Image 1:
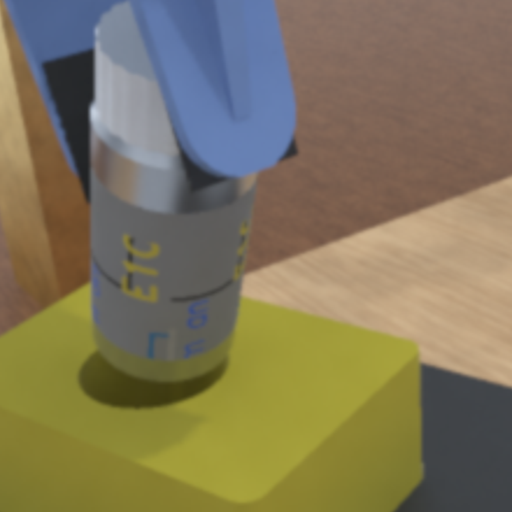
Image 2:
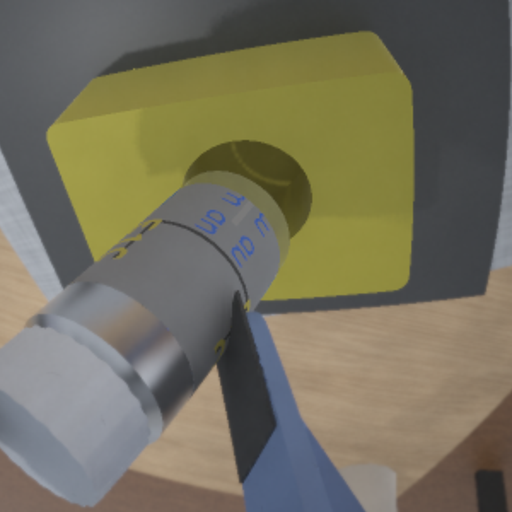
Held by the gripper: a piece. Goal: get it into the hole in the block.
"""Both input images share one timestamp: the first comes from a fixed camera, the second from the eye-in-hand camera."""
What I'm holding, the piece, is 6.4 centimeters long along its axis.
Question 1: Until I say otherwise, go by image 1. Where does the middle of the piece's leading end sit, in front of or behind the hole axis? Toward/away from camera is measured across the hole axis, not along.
in front

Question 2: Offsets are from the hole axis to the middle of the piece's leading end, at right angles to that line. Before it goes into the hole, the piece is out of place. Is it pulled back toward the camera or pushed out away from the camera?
Pulled back
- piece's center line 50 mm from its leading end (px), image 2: (87,384)
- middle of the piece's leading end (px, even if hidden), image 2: (233,224)
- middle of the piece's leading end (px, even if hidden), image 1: (162,334)
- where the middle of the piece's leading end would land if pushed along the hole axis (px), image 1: (167,365)
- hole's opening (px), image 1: (153,366)
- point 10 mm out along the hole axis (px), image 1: (146,321)

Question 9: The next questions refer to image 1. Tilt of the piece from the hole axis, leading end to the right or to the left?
left
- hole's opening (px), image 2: (246,199)
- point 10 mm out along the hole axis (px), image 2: (243,226)
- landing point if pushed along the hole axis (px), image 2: (236,206)

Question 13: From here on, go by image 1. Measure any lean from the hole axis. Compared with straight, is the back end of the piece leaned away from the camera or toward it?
Toward the camera

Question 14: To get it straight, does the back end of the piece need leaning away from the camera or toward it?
Away from the camera
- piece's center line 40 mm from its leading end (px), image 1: (174,167)
